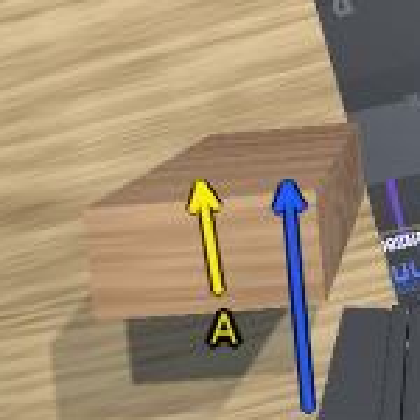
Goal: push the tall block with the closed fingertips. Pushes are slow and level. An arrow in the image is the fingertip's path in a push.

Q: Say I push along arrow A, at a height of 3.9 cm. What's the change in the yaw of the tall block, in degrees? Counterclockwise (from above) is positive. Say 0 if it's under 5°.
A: -42
